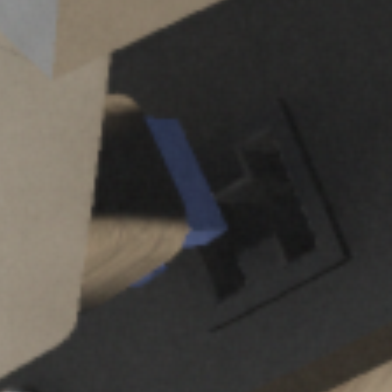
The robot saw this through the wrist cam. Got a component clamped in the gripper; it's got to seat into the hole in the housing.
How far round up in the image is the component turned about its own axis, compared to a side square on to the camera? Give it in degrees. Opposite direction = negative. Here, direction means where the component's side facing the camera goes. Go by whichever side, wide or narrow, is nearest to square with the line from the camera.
28.2
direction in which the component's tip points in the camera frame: [0.73, -0.06, 0.68]
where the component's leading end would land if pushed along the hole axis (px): (190, 205)

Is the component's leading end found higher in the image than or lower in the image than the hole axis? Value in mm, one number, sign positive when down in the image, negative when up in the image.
-0.5

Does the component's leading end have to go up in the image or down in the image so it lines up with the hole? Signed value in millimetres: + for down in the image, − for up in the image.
0.5

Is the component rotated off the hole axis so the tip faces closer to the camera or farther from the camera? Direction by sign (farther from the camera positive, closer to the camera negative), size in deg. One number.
-2.0
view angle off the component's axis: 36.4°
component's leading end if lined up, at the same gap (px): (214, 215)

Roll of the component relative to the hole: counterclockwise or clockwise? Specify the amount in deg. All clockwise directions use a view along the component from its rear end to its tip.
counterclockwise, 2.3°
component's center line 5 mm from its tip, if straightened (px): (120, 201)
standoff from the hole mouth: 3.8 mm
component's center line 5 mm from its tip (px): (118, 204)
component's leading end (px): (161, 203)

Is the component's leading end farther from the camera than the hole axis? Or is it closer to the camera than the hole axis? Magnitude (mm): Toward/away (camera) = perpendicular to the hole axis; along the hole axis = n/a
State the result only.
farther, 4.5 mm
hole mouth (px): (241, 216)
